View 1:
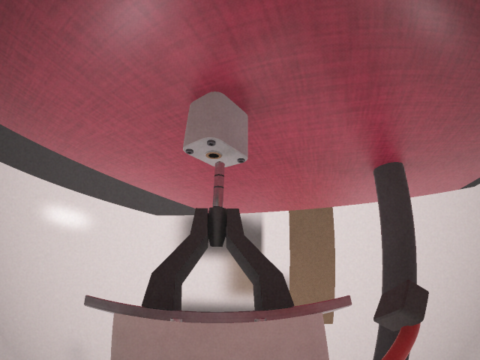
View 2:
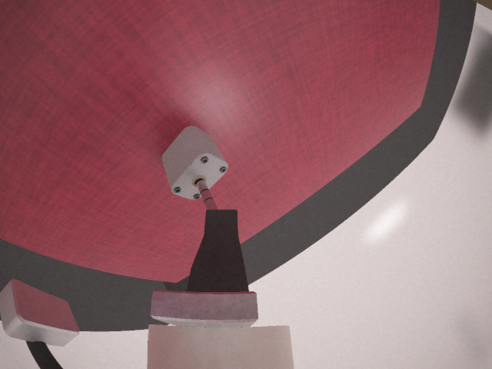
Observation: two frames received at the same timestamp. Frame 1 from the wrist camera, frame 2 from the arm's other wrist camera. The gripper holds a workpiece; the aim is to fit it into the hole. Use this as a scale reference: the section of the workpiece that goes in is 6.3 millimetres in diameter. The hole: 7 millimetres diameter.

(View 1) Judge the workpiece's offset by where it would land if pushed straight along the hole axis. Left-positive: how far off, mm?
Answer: -4.4 mm
